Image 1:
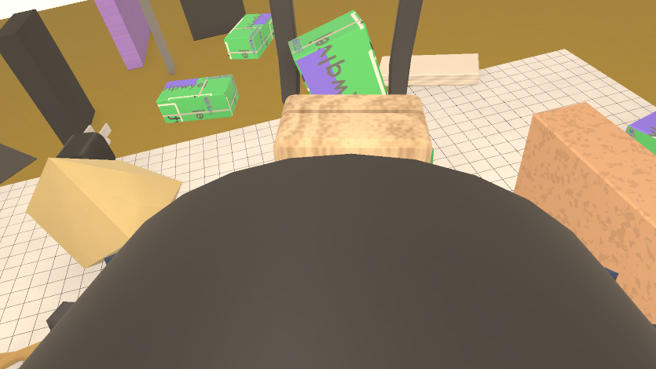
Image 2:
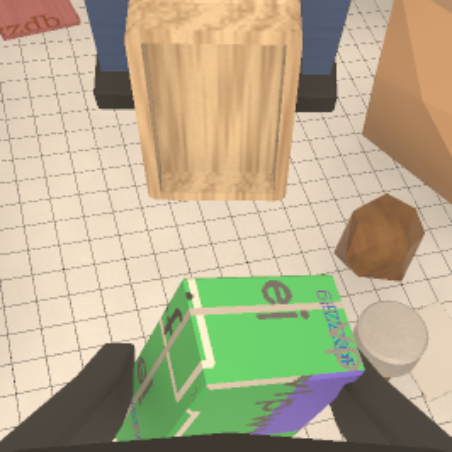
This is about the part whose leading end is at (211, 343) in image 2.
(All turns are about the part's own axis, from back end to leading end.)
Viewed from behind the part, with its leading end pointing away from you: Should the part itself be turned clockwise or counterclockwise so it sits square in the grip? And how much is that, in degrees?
20.3 deg counterclockwise
